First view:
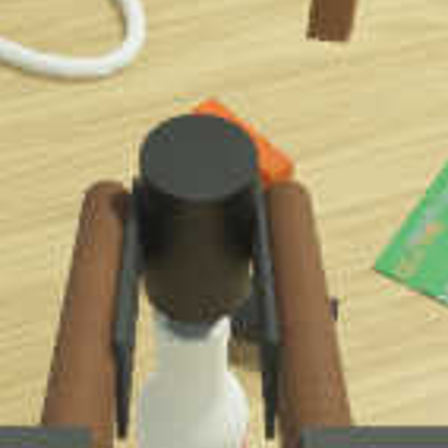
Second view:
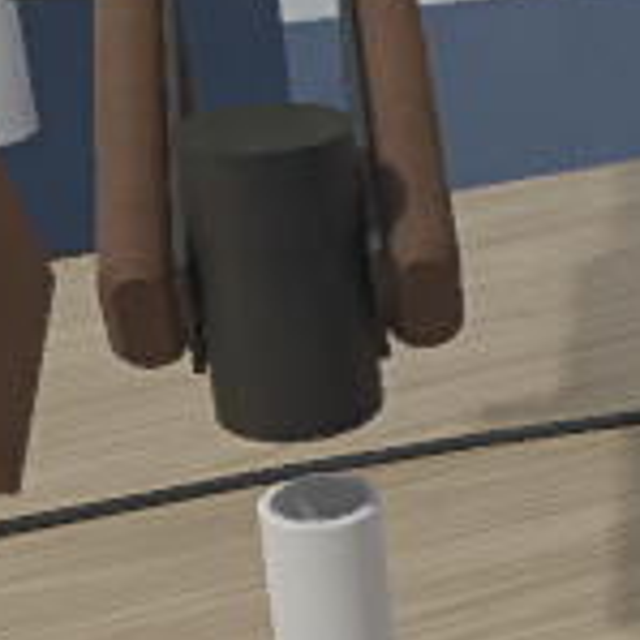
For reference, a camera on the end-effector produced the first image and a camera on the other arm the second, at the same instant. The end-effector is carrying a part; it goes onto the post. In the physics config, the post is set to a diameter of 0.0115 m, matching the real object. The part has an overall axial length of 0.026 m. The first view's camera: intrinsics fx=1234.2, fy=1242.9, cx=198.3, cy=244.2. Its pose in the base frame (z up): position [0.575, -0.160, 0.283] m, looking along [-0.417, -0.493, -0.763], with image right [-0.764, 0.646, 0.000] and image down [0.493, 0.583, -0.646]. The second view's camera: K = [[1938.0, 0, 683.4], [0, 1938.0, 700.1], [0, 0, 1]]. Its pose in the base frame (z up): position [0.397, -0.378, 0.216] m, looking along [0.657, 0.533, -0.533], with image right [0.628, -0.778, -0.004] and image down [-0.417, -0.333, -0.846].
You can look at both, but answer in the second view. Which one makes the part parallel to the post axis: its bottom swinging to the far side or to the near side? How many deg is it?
0°

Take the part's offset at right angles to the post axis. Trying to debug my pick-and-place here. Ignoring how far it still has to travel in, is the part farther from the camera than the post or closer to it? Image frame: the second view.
Farther

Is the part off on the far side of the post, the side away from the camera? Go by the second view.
Yes

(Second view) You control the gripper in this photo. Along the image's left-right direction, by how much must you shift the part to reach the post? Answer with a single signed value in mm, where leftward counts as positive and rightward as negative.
-0.7 mm

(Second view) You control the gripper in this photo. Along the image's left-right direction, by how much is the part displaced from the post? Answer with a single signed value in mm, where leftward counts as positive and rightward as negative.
+0.7 mm
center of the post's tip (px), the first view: [190, 311]
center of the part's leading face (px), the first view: [195, 282]
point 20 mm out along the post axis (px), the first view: [189, 223]
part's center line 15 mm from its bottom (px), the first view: [197, 213]
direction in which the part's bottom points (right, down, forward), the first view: [-0.02, 0.65, 0.76]
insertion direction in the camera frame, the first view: [0.00, 0.65, 0.76]
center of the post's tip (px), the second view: [319, 499]
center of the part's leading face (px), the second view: [300, 409]
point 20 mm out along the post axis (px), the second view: [296, 296]
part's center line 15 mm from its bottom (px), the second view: [279, 252]
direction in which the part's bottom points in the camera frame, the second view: [0.02, 0.84, 0.54]
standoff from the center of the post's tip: 8.6 mm
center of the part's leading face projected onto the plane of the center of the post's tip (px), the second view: [310, 494]
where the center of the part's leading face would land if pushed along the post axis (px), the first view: [195, 318]
